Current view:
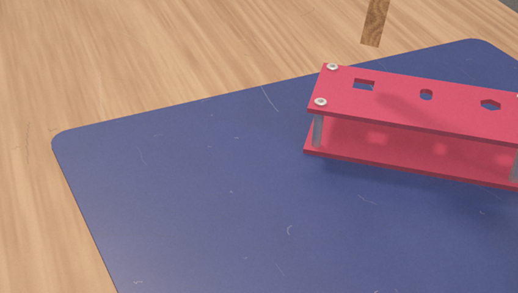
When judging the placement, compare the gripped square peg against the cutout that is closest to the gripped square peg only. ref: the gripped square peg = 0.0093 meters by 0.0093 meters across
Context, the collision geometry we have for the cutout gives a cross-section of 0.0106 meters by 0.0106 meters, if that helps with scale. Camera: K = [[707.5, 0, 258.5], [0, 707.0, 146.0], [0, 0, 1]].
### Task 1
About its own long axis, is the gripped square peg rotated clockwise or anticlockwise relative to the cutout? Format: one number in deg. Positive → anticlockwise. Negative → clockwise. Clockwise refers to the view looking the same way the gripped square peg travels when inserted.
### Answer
0.0
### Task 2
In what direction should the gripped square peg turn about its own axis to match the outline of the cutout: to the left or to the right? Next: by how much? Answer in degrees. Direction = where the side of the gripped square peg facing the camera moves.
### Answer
0.0°
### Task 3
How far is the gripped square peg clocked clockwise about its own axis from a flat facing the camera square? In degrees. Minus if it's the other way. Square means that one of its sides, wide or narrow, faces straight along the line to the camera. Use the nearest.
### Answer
0.4
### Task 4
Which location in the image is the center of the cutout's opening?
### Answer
(363, 84)
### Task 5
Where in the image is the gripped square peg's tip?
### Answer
(370, 41)
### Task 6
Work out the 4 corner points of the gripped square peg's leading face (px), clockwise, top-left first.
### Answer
(362, 35), (380, 39), (378, 47), (359, 43)
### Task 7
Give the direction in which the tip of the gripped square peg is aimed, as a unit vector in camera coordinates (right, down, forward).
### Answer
[-0.12, 0.79, 0.60]
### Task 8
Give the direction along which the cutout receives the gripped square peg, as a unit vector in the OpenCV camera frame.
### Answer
[-0.04, 0.81, 0.59]
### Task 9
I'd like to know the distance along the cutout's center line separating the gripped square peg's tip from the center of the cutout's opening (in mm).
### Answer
24.2 mm
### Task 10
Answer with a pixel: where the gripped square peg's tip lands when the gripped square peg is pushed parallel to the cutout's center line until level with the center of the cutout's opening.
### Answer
(363, 83)
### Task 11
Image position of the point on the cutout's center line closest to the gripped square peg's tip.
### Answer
(370, 42)
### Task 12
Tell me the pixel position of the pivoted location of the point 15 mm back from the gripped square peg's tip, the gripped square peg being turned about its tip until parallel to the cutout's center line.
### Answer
(374, 13)
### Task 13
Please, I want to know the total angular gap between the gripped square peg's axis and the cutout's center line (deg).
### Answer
4.4°
